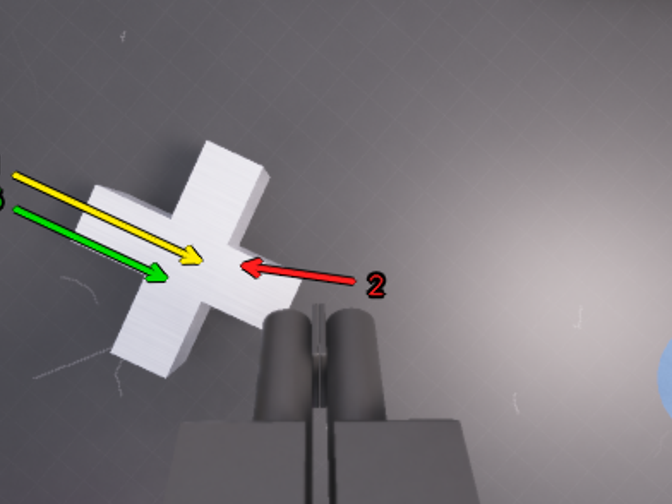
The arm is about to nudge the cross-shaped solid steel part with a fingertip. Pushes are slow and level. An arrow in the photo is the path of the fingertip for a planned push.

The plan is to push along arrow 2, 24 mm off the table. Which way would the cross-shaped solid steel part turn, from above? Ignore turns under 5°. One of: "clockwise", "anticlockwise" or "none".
none

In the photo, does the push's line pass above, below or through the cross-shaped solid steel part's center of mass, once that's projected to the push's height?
Through it

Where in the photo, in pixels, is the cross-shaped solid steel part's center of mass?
(195, 259)

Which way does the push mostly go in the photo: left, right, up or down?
left

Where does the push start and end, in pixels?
From (352, 281) to (244, 266)
